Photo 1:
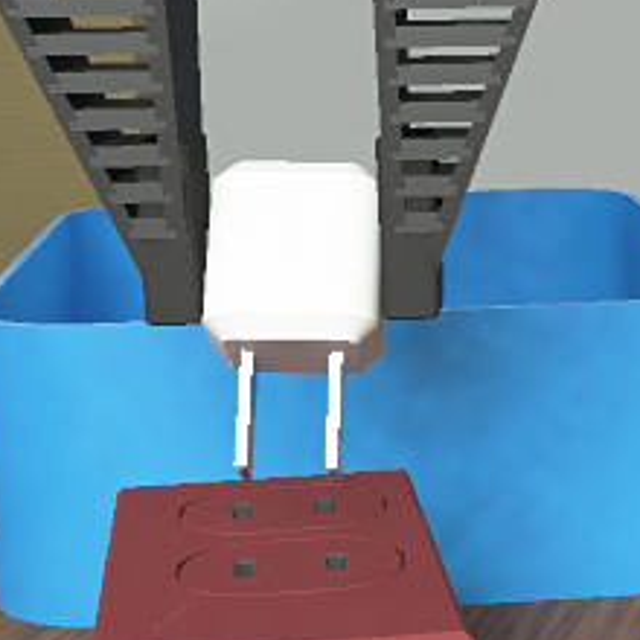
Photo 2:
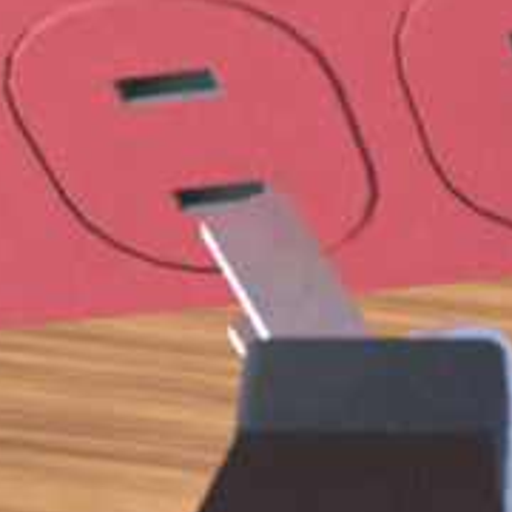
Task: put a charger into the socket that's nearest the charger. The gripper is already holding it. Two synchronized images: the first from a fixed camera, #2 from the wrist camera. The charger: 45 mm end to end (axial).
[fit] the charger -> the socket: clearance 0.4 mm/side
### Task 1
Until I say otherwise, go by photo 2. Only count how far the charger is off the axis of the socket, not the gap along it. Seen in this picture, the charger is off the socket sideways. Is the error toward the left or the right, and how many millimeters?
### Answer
Toward the right, 5.4 mm
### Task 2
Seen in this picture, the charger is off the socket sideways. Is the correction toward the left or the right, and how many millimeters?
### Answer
Toward the left, 5.4 mm
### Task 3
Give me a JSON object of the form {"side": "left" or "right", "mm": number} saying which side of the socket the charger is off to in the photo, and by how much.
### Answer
{"side": "right", "mm": 5.4}
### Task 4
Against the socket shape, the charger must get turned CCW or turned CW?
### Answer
CCW
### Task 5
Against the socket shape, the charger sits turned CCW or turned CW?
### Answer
CW
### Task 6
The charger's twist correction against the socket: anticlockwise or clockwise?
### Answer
The twist correction is anticlockwise.
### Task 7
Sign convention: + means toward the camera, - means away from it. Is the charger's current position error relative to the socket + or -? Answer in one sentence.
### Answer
The error is +.
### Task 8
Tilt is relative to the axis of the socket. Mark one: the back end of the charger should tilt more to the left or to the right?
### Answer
left
